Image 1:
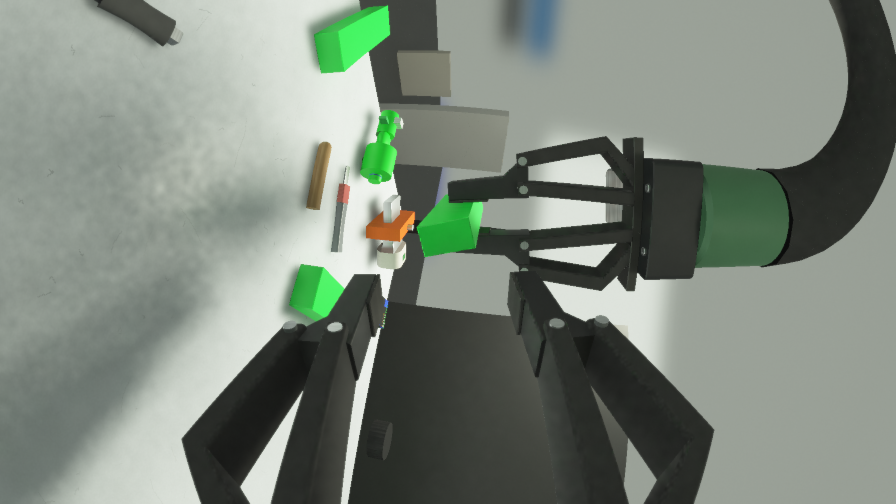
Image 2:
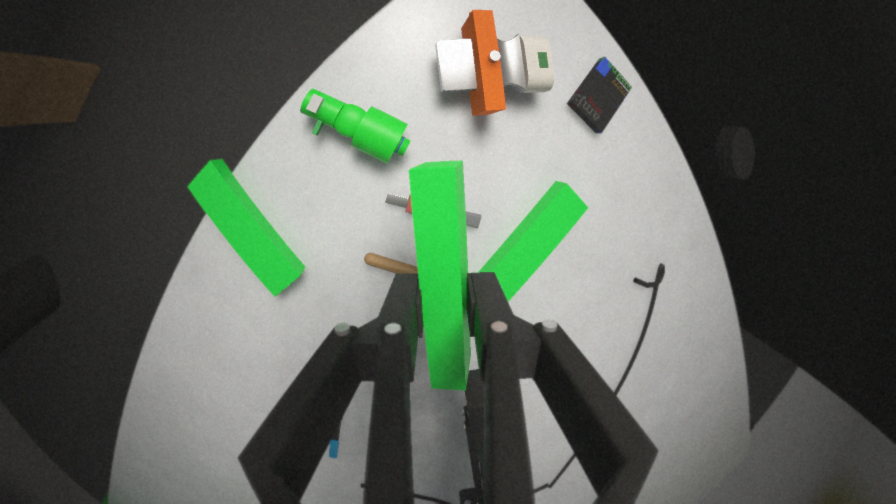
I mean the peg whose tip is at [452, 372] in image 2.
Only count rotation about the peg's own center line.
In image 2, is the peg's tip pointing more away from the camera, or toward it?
away

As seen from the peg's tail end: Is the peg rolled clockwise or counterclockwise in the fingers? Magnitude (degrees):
clockwise, 9 degrees

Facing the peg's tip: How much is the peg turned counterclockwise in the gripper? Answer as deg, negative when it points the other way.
9

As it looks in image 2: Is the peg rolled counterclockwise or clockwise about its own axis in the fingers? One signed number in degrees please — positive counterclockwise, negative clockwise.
-9

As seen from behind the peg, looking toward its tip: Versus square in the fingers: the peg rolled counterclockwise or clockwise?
clockwise
